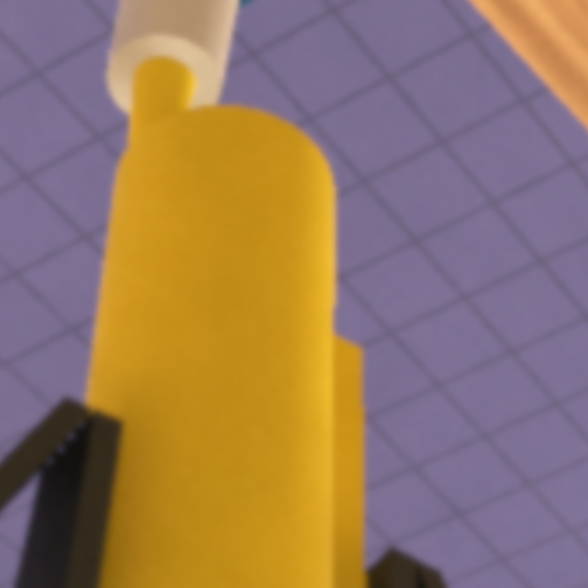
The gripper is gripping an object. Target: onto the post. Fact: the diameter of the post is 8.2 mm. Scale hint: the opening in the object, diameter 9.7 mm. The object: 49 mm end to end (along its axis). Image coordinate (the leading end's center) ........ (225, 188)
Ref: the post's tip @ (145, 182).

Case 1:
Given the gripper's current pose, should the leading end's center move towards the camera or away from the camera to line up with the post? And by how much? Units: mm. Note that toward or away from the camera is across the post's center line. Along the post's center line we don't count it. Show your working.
Leading end at (225, 188), post at (145, 182)
Gap along the axis ≈ 0.6 mm
Pushed straight on, it lands at (225, 181)
Its miss has a component of 13.3 px towards the camera
Scale that way ≈ 12.51 px/mm
Offset = 13.3 / 12.51 = 1.1 mm
So: Away, 1.1 mm
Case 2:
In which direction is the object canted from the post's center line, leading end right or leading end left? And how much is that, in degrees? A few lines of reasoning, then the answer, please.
Leading end at (225, 188)
30 mm back along its center line: (198, 571)
If it were straight, that would be at (173, 571)
The difference has a component of 25.1 px right
At about 20.16 px/mm, that's 25.1 / 20.16 = 1.2 mm
Its back end leans asin(1.2 / 30) = 2° that way, so its leading end points left
So: Left, 2°
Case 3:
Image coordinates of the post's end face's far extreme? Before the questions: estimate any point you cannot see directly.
(143, 198)
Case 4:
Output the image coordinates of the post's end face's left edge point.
(125, 179)
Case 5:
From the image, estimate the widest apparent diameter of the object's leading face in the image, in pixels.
218 px
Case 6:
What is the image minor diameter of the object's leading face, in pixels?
166 px
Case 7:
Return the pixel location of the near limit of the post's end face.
(147, 167)
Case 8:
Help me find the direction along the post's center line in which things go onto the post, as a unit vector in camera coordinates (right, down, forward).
[0.00, -0.62, 0.78]
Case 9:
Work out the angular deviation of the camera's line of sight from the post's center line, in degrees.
40°
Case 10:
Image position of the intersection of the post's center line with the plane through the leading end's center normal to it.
(144, 189)
